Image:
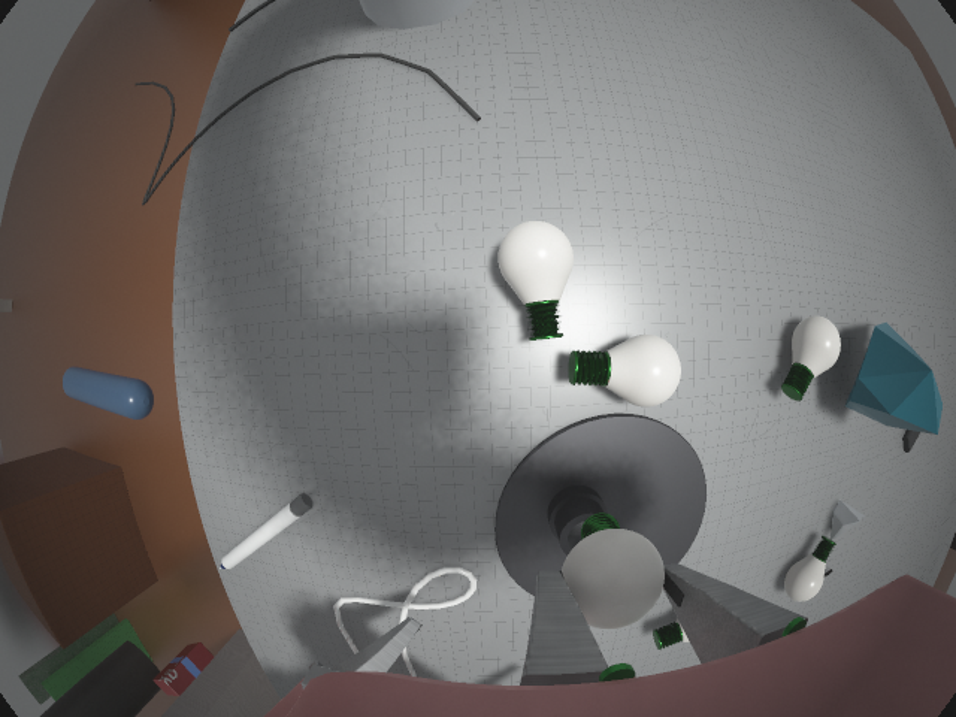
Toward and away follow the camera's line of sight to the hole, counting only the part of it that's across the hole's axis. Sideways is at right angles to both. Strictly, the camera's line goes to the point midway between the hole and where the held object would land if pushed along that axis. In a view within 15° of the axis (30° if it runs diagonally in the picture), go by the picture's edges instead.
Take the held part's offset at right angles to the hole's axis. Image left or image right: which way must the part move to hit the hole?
Image left
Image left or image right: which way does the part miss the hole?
Image right
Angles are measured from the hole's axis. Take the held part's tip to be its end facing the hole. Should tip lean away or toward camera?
toward
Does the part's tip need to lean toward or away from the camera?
It needs to lean toward the camera.
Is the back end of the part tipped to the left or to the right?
left
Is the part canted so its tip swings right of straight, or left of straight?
Right
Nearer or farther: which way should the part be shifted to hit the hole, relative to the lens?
Farther
